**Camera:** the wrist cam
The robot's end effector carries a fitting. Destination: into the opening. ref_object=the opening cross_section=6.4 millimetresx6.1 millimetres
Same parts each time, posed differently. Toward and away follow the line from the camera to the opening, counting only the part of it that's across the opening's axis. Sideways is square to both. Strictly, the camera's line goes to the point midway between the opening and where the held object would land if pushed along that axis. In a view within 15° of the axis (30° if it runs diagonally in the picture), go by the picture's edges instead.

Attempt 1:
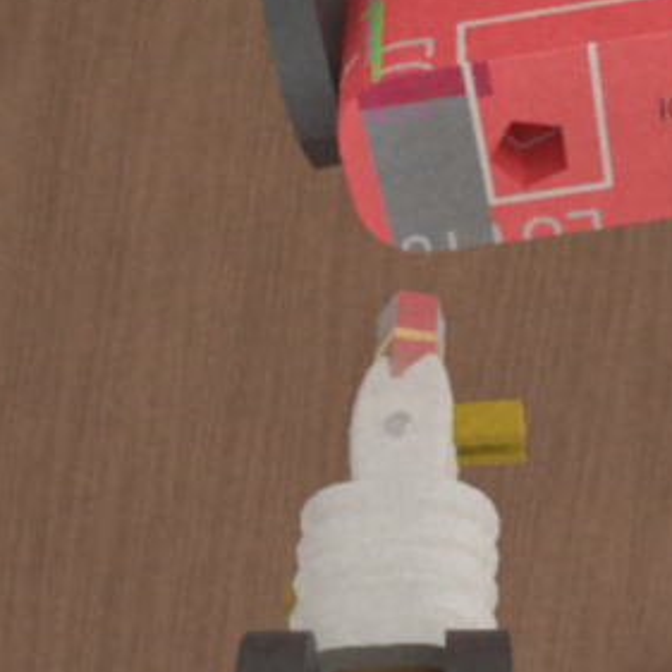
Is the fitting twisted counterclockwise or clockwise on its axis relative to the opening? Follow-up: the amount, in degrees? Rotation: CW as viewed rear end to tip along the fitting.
2 degrees clockwise
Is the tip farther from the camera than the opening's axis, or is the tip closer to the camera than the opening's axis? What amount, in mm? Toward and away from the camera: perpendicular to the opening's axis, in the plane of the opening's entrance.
12.6 mm farther
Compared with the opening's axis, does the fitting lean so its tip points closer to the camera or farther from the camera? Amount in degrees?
5 degrees closer
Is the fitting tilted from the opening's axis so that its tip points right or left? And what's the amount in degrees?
3 degrees right
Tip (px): [413, 312]
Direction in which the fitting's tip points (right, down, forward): [0.03, -0.79, 0.61]

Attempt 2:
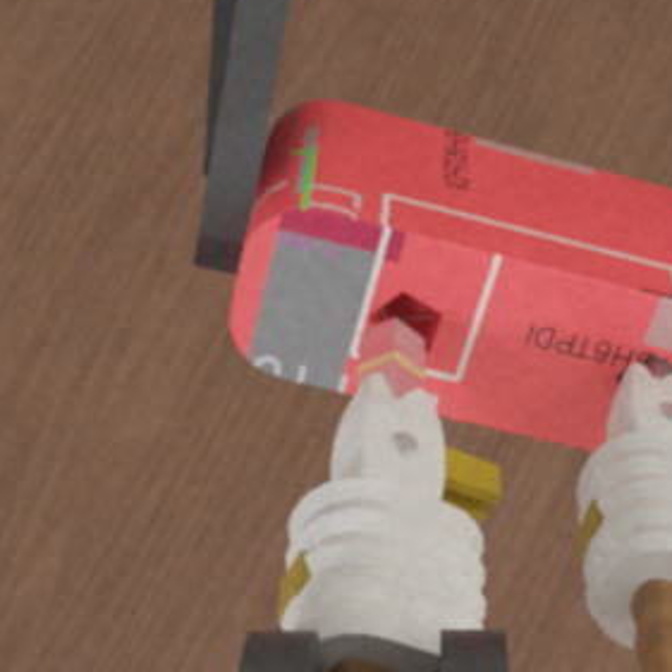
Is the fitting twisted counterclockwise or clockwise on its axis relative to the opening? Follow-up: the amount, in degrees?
12 degrees clockwise
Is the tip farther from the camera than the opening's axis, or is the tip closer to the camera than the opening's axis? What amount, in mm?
0.2 mm closer
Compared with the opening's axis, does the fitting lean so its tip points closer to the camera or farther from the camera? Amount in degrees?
9 degrees closer
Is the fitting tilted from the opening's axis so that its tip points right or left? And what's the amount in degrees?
1 degree left
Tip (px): [390, 342]
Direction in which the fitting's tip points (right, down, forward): [-0.02, -0.74, 0.67]

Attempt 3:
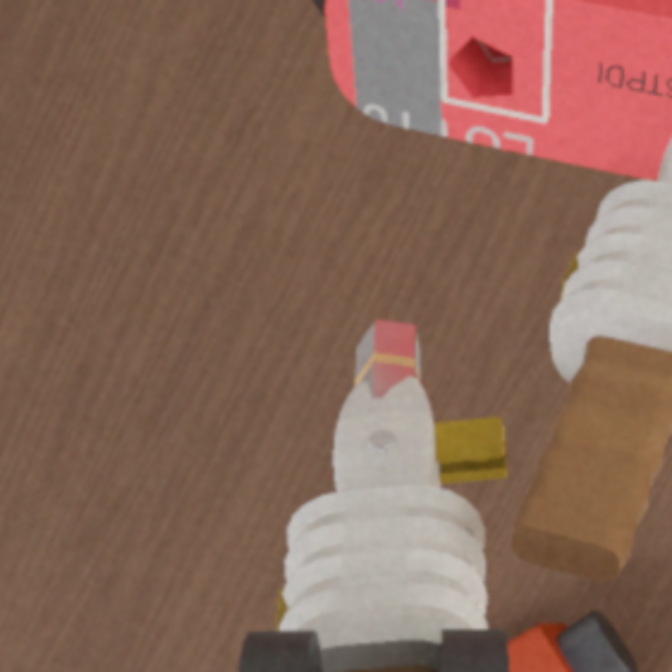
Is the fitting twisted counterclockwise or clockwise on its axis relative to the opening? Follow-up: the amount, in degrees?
7 degrees counterclockwise
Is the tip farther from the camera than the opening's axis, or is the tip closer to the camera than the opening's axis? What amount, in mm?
9.6 mm farther
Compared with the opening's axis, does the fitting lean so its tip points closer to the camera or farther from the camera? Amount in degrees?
13 degrees farther
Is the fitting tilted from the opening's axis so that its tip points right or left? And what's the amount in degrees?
16 degrees left
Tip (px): [390, 342]
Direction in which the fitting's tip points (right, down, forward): [-0.02, -0.74, 0.67]

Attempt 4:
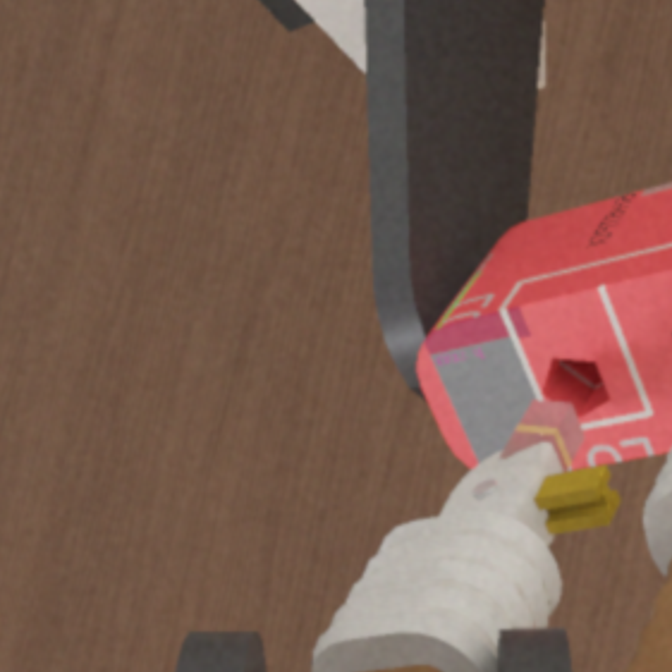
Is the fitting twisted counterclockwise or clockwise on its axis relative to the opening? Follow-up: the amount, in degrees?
0 degrees
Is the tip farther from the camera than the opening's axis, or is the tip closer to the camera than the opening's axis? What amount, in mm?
0.1 mm closer
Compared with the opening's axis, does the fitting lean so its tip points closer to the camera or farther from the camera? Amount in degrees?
0 degrees
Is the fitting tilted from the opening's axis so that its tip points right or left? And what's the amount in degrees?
0 degrees
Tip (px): [555, 423]
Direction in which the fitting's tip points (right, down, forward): [0.33, -0.57, 0.75]

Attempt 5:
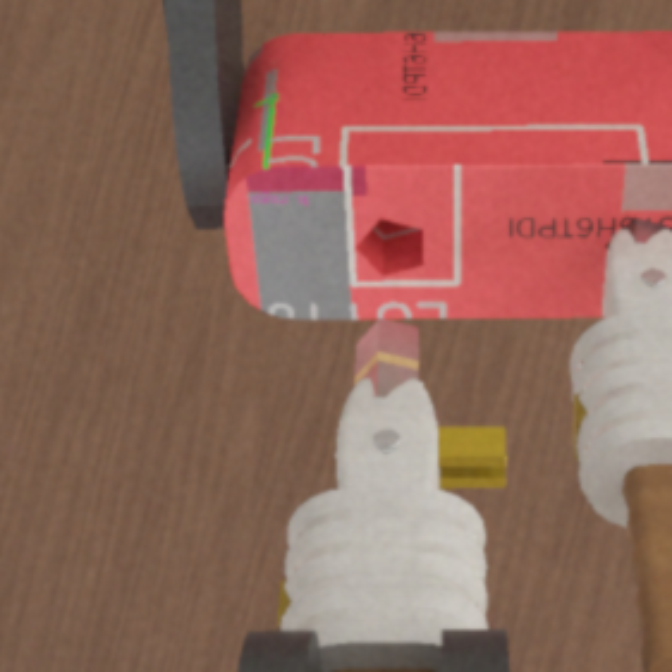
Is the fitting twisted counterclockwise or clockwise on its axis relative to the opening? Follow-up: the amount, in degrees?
0 degrees
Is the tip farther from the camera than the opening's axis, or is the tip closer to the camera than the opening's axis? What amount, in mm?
0.0 mm
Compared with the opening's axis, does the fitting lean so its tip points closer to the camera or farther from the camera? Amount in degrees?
0 degrees
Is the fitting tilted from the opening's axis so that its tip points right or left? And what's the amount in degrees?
0 degrees
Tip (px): [390, 342]
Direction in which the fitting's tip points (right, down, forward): [-0.02, -0.74, 0.67]

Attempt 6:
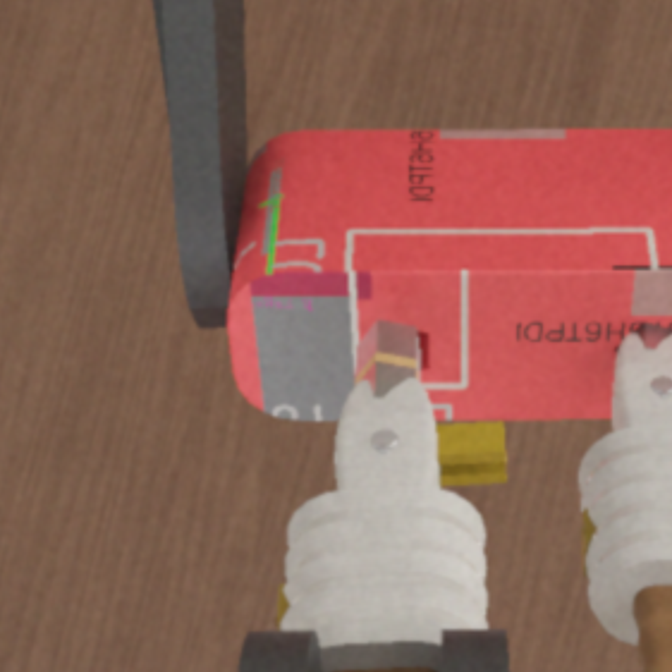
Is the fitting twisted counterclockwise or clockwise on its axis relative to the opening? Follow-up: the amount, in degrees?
4 degrees counterclockwise
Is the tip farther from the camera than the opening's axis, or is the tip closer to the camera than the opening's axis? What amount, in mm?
4.6 mm closer
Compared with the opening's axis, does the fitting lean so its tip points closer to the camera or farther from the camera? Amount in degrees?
1 degree closer
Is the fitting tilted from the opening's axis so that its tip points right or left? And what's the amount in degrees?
0 degrees
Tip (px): [390, 342]
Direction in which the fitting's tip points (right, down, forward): [-0.02, -0.74, 0.67]

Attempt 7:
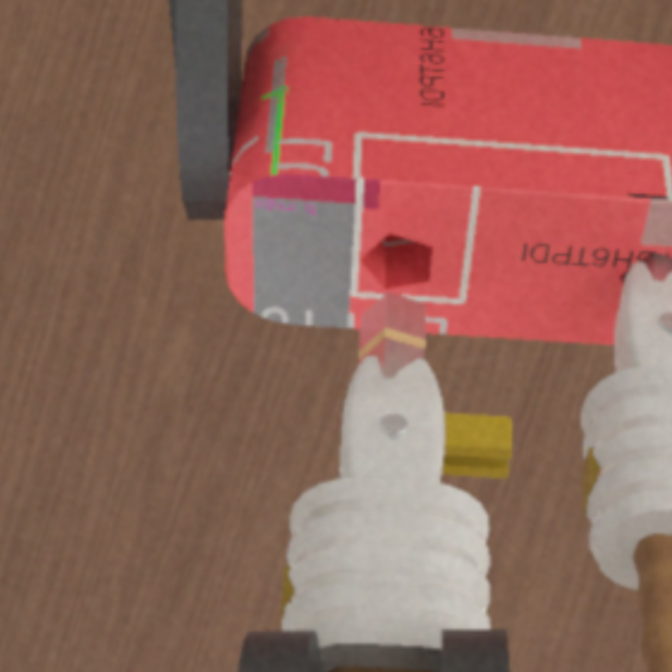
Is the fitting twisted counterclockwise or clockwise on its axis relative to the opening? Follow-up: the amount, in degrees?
0 degrees
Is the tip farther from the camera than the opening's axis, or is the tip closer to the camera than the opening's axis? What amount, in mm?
0.0 mm
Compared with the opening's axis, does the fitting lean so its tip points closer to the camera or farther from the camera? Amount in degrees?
0 degrees
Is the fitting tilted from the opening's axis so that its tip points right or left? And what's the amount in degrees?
0 degrees
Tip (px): [395, 315]
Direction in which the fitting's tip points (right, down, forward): [0.00, -0.79, 0.61]

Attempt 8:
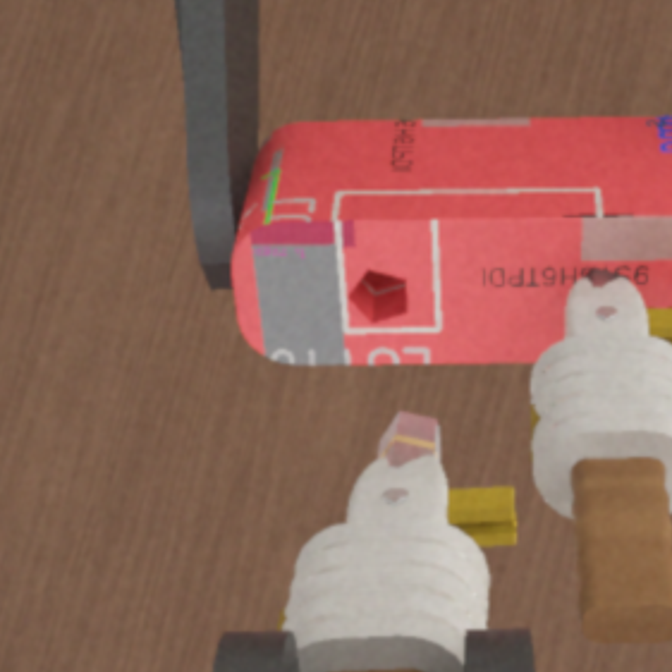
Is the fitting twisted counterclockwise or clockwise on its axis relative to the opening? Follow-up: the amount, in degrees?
4 degrees counterclockwise
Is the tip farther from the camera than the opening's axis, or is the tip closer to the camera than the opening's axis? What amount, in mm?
3.1 mm closer
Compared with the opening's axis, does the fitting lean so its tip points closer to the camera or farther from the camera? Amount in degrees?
7 degrees farther
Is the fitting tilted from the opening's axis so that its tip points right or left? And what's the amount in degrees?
2 degrees right
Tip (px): [413, 437]
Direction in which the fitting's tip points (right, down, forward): [0.04, -0.55, 0.84]
